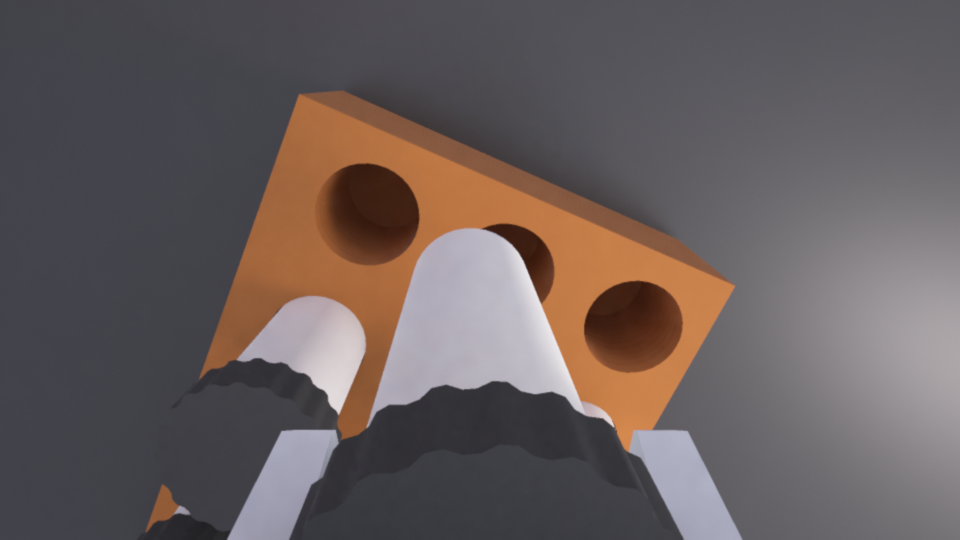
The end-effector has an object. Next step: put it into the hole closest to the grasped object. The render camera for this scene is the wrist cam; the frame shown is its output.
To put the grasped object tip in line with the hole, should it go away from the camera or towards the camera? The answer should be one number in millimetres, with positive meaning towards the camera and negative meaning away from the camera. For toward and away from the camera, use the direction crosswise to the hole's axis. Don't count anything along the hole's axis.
-5.1
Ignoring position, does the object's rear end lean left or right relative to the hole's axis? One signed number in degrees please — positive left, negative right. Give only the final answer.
-2
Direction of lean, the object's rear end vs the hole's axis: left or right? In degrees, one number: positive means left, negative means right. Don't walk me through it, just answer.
-2
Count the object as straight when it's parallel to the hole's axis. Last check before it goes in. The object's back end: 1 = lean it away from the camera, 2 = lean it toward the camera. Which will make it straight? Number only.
1
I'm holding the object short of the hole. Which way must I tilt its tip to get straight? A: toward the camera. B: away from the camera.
A
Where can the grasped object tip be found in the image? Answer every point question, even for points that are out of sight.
(470, 284)
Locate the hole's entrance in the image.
(503, 273)
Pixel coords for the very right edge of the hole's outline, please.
(554, 271)
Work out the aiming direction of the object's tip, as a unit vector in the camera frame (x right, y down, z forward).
[-0.04, -0.22, 0.97]
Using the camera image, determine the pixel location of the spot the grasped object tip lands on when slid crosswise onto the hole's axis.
(507, 301)
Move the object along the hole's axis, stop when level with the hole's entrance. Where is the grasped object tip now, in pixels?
(471, 257)
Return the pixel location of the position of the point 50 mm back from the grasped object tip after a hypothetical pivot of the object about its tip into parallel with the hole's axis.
(465, 374)
